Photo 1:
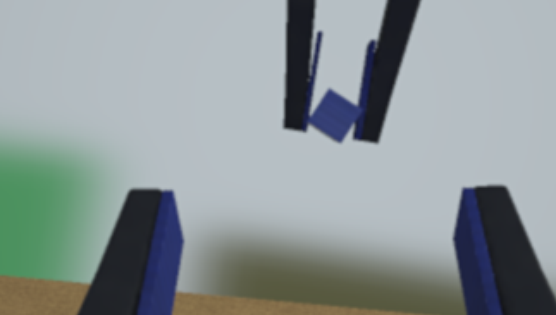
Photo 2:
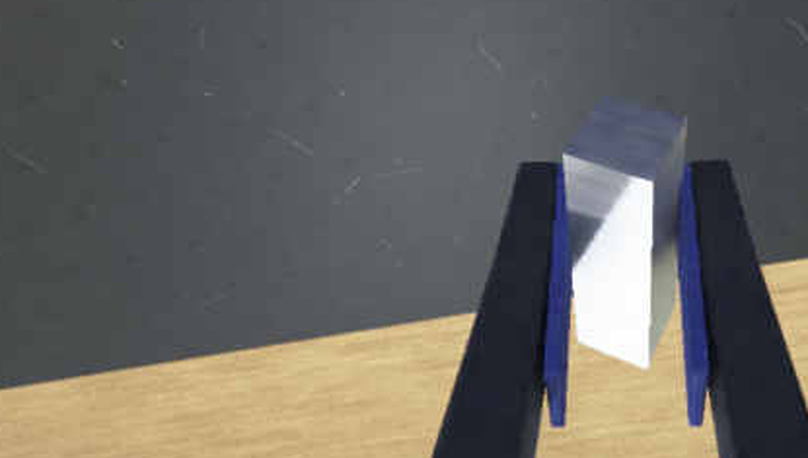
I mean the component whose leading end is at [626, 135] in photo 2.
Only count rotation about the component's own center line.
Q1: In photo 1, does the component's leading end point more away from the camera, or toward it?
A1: Toward
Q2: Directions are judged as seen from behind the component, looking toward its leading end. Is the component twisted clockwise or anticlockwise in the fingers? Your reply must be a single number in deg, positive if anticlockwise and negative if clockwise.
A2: 24
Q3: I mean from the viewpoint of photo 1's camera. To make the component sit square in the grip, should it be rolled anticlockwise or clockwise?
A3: Anticlockwise
